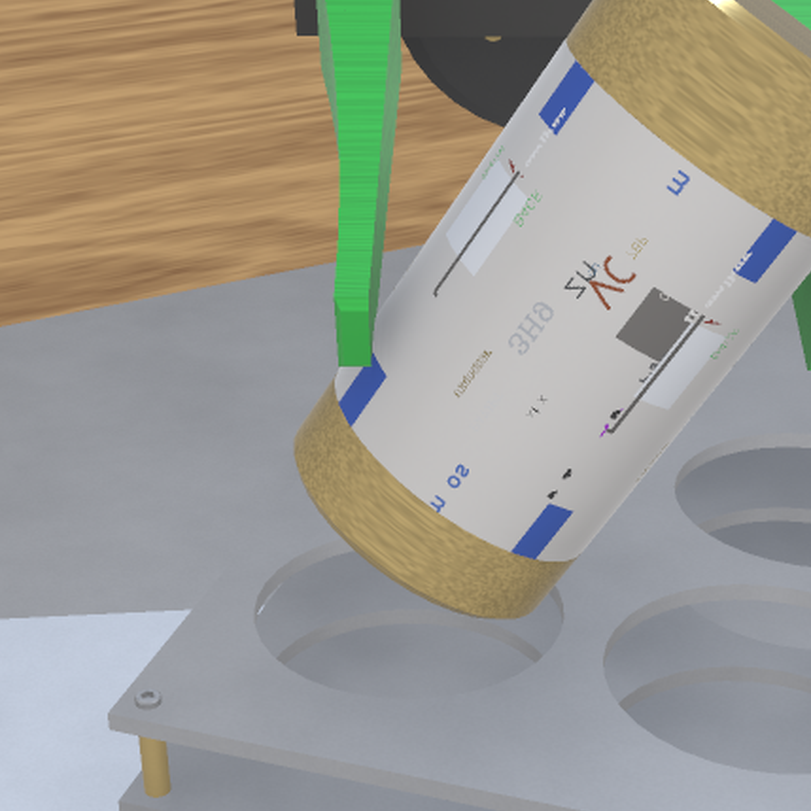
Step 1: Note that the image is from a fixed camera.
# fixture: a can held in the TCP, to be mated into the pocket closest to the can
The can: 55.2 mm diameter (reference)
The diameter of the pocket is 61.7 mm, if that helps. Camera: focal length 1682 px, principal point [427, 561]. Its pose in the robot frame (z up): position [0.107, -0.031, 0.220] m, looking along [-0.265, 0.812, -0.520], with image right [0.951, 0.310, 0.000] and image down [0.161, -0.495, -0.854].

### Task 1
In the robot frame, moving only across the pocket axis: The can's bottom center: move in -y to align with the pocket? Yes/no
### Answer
No
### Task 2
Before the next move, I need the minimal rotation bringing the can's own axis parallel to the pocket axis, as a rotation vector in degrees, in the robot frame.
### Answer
[11, -31, 0]
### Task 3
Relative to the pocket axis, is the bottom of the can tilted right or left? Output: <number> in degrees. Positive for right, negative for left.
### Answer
-33
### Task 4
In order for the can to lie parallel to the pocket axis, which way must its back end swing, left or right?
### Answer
Left
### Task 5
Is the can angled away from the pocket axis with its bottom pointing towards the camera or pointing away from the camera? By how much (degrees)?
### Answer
Towards, 1°
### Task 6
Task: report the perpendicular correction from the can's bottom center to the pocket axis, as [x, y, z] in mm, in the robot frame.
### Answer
[-4.3, 8.9, 0.0]
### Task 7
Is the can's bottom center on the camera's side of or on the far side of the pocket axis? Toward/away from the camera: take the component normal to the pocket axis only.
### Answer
Camera's side
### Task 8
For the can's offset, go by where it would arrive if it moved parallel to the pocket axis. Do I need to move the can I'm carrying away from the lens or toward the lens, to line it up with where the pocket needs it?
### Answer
I need to move it away from the lens.
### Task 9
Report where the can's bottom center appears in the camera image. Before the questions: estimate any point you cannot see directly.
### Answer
[414, 522]
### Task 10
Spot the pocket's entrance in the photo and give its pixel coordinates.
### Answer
[409, 607]
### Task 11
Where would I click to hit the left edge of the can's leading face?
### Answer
[297, 455]
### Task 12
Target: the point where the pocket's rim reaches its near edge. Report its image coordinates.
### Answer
[409, 699]
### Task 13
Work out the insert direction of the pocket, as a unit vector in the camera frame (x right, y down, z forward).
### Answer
[0.00, 0.85, 0.52]
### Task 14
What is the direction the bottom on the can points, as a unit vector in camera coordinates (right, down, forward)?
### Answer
[-0.55, 0.72, 0.42]
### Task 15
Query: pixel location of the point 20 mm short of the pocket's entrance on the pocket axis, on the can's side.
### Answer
[408, 520]
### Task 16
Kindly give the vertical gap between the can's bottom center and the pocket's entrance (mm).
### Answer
25.3 mm
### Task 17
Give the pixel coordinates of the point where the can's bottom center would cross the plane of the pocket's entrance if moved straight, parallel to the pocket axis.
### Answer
[415, 635]
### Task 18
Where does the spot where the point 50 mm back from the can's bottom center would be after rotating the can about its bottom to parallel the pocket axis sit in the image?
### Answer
[413, 268]
